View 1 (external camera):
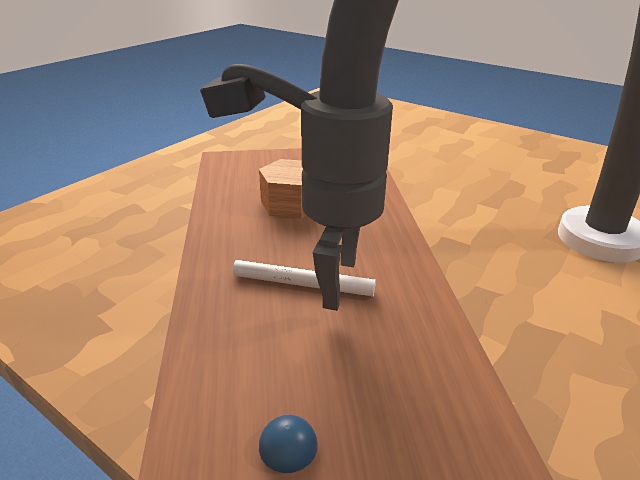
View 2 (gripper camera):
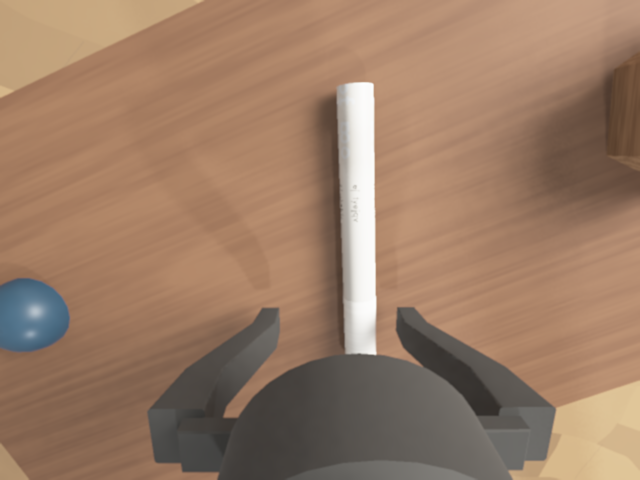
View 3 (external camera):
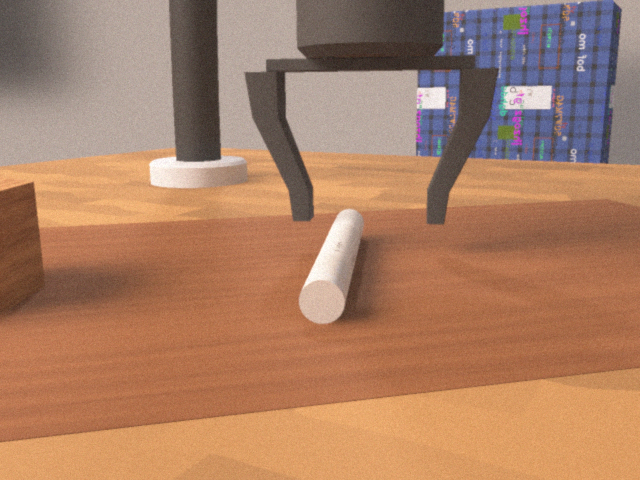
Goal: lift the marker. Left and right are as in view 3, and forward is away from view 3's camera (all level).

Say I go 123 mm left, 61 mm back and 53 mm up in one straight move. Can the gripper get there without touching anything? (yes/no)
yes
